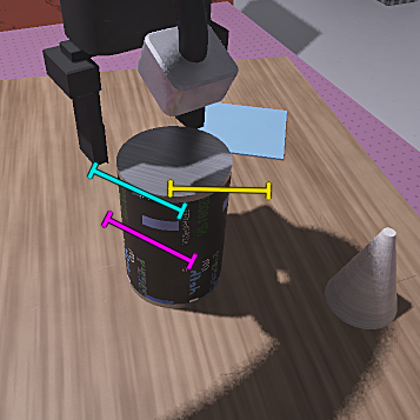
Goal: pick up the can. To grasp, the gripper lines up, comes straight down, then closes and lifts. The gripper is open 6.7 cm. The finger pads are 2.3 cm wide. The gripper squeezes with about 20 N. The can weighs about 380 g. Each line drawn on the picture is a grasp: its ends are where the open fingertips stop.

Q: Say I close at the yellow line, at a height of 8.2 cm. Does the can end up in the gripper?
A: No
